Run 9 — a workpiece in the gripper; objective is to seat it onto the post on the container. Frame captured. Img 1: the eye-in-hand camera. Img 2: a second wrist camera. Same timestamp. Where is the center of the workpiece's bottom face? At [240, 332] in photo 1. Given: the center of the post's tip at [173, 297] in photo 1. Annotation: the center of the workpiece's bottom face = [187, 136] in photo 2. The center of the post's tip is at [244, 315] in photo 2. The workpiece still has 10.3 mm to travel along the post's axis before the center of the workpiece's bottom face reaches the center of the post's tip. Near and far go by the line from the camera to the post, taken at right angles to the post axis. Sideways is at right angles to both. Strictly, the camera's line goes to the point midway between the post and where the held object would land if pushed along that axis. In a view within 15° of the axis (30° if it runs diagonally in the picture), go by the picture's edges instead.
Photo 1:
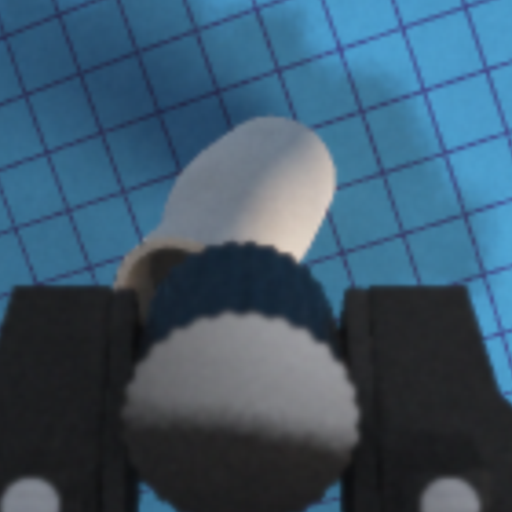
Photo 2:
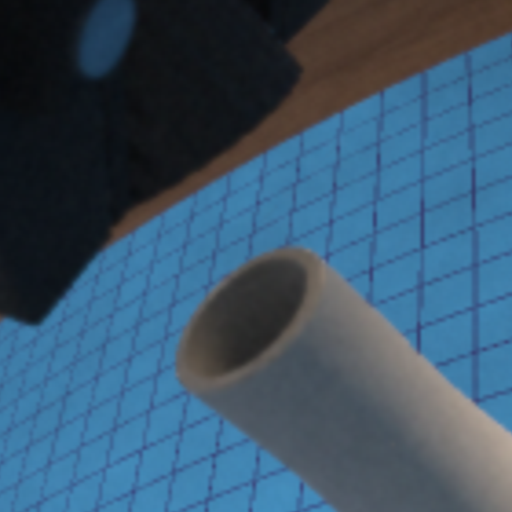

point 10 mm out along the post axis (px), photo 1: [150, 325]
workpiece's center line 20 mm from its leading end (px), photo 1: [240, 411]
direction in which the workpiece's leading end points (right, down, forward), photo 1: [0.00, -0.19, 0.98]
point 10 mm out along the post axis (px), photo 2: [138, 233]
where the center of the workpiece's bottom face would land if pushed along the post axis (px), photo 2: [289, 223]
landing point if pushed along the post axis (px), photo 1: [256, 302]

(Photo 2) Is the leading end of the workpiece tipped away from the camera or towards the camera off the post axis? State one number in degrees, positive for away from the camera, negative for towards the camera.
-5.6

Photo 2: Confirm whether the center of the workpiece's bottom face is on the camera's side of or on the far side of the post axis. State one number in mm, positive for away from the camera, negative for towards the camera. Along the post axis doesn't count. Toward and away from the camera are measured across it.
5.4

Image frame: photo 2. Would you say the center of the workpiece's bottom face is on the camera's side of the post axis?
no

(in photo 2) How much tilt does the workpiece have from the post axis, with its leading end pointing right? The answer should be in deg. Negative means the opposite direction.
-8.2

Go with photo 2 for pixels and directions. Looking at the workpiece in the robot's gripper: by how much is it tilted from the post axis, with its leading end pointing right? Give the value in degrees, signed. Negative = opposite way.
-8.2

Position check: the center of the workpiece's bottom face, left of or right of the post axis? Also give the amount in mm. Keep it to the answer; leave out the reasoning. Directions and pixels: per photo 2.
right, 7.4 mm

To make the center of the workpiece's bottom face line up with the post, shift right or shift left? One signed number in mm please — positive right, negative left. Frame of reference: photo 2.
-7.4

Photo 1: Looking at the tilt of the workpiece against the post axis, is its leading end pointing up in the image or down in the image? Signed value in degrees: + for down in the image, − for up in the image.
-0.4

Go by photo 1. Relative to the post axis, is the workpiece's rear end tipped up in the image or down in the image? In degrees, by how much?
down, 0.4 degrees
